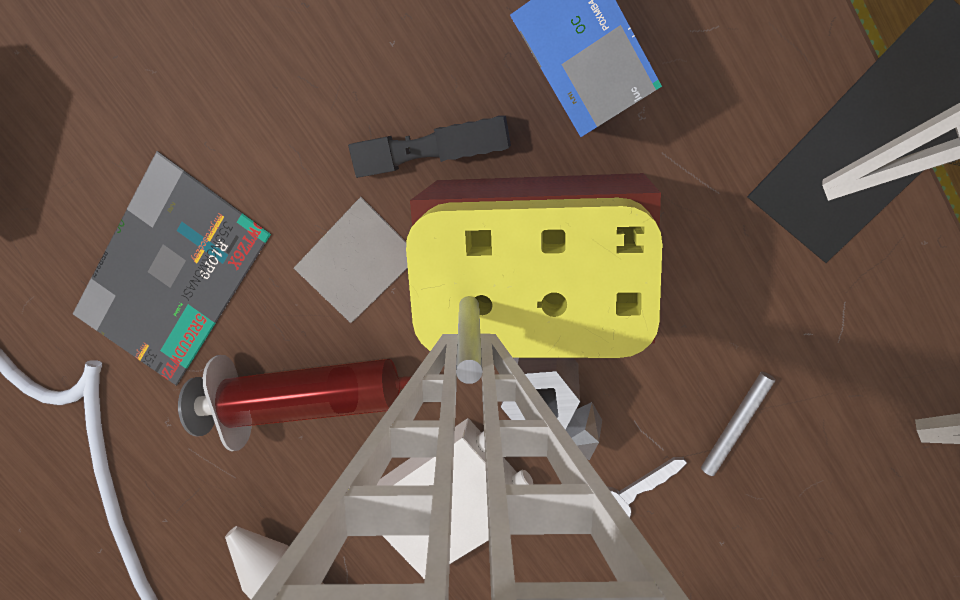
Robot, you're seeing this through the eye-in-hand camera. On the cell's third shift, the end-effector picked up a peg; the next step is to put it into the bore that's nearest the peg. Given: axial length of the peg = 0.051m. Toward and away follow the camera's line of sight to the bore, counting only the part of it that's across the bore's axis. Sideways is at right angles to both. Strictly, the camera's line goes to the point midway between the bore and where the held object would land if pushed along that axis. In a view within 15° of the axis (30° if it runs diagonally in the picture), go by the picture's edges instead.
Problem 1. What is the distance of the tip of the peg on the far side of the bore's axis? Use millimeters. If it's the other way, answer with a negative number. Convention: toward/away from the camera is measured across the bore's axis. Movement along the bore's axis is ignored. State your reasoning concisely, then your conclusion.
Leading end at (469, 305), bore at (481, 305)
Gap along the axis ≈ 0.6 mm
Pushed straight in, it lands at (469, 305)
Its miss has a component of 4.6 px to the far side
Scale that way ≈ 2.9 px/mm
Offset = 4.6 / 2.9 = 1.6 mm
=> +1.6

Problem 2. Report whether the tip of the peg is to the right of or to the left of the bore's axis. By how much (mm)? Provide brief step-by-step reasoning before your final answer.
Leading end at (469, 305), bore at (481, 305)
Gap along the axis ≈ 0.6 mm
Pushed straight in, it lands at (469, 305)
Its miss has a component of 11.7 px left
Scale that way ≈ 3.09 px/mm
Offset = 11.7 / 3.09 = 3.8 mm
=> Left, 3.8 mm

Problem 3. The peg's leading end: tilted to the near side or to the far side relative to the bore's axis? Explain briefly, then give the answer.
Leading end at (469, 305)
50 mm back along its center line: (469, 370)
If it were straight, that would be at (440, 371)
The difference has a component of 10.7 px to the near side
At about 3.62 px/mm, that's 10.7 / 3.62 = 3.0 mm
Its tail end leans asin(3.0 / 50) = 3° that way, so its leading end points to the far side
=> Far side

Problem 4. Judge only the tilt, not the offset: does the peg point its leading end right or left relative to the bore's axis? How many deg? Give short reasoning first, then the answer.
Leading end at (469, 305)
50 mm back along its center line: (469, 370)
If it were straight, that would be at (440, 371)
The difference has a component of 26.3 px right
At about 4.03 px/mm, that's 26.3 / 4.03 = 6.5 mm
Its tail end leans asin(6.5 / 50) = 7° that way, so its leading end points left
=> Left, 7°
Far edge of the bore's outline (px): (478, 314)
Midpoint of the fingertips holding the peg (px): (469, 341)
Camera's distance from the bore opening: 20.5 cm
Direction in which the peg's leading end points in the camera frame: [-0.02, -0.31, 0.95]
